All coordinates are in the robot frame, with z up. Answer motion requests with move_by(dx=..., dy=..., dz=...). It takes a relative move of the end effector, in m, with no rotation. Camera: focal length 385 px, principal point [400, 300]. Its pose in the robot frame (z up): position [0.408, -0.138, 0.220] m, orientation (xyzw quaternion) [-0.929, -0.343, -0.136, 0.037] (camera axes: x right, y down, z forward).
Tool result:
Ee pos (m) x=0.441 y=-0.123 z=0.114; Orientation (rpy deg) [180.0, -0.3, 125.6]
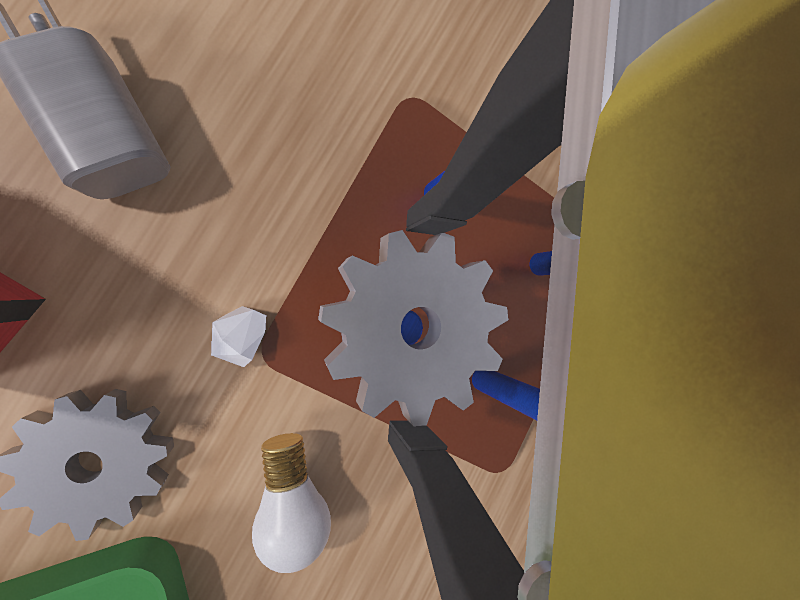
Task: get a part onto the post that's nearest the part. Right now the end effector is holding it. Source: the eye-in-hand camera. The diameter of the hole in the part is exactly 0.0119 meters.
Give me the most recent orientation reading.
[180.0, -0.3, 125.6]

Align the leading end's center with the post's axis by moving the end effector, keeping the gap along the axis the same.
move_by(dx=0.000, dy=-0.001, dz=0.000)
